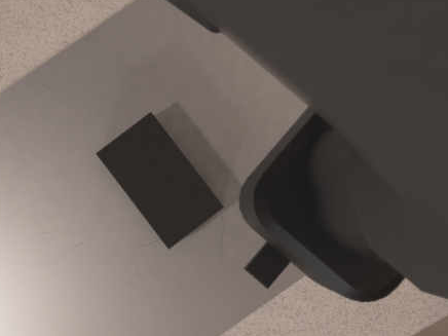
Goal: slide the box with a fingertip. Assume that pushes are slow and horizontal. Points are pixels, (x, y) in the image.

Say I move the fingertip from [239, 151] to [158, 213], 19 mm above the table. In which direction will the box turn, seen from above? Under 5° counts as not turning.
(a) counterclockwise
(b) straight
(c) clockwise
c
